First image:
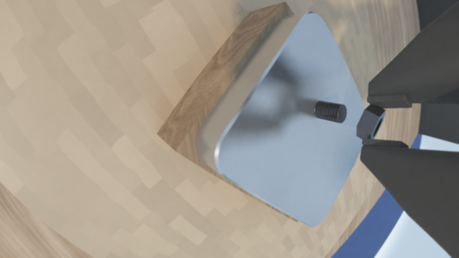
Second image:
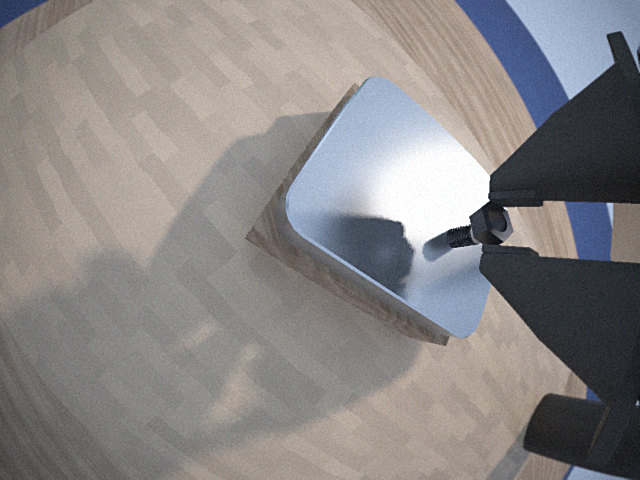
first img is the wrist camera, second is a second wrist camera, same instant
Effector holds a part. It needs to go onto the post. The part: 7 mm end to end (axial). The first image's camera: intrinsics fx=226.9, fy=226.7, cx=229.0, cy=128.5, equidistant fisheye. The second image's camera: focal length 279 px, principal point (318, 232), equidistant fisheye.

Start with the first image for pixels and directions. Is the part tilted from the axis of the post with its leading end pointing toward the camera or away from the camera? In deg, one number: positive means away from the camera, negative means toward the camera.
-10
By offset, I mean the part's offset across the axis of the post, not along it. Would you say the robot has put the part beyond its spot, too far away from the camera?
Yes
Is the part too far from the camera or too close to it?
Too far from the camera, by 5.2 mm.
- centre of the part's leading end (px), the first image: (363, 119)
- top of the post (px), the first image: (342, 114)
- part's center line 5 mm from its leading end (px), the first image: (374, 125)
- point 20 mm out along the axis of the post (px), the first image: (388, 124)
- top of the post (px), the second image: (476, 233)
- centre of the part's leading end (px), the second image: (484, 228)
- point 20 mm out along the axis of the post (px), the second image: (524, 224)
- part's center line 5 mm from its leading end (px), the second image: (494, 222)
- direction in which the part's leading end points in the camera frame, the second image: [-0.19, 0.40, 0.90]
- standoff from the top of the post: 7.4 mm
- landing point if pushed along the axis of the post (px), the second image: (467, 232)
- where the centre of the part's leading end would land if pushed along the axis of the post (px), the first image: (348, 115)
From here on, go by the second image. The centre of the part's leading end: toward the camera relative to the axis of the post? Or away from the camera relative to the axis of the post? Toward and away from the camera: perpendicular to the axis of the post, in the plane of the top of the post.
toward
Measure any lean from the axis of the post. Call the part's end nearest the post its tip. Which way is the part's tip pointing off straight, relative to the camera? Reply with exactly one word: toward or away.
away
